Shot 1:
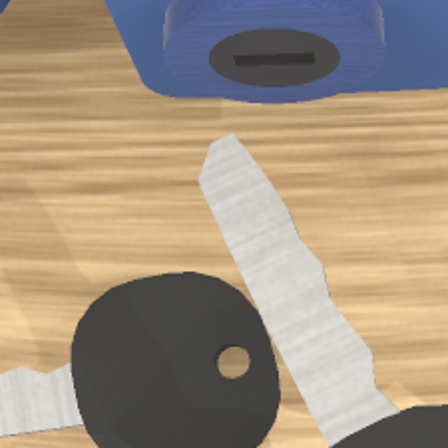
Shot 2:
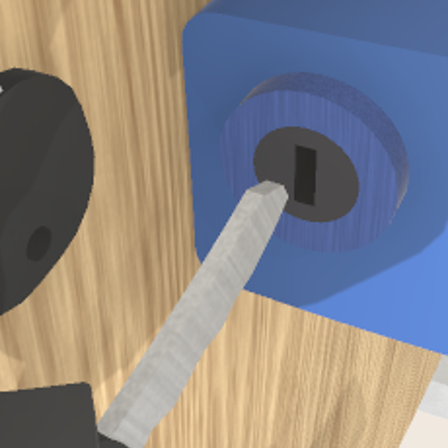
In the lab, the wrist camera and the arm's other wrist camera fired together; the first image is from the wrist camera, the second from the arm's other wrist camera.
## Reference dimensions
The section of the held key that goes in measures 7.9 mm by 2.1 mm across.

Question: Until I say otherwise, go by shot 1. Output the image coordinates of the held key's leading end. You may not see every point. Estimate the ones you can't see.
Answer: (223, 140)
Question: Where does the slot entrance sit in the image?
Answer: (274, 59)
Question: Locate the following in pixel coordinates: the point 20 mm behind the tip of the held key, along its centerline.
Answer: (311, 320)
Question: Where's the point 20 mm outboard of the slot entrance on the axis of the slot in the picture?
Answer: (278, 244)
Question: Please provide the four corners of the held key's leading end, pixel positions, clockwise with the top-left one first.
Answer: (211, 142), (232, 132), (236, 138), (215, 148)
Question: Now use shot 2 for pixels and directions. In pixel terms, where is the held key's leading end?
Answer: (277, 188)
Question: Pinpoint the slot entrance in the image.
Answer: (305, 175)
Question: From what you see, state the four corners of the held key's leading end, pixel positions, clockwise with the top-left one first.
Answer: (266, 180), (283, 185), (288, 196), (272, 191)
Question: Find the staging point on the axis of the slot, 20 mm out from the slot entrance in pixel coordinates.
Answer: (225, 285)
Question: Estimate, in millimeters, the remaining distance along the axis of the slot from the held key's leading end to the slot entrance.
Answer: 9.2 mm
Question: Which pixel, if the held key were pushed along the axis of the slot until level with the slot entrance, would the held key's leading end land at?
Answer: (311, 141)
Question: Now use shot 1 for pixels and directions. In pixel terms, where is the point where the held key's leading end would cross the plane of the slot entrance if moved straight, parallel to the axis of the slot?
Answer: (224, 58)
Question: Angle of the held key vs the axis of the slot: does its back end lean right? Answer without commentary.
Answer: Yes
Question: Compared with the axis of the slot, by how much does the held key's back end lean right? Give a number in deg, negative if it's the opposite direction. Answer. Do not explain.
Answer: 24
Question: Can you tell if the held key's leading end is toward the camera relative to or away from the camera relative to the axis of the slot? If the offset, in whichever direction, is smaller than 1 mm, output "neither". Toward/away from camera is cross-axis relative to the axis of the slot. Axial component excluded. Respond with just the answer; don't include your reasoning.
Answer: neither
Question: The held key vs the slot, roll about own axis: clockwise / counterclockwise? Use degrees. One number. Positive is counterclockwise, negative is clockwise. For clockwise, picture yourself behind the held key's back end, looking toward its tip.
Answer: 4
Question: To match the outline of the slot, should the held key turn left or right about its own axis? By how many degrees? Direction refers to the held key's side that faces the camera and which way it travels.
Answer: 4° right
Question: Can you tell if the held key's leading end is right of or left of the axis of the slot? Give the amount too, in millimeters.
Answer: 5.3 mm left
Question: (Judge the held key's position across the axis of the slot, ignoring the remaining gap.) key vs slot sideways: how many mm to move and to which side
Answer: 5.3 mm, right
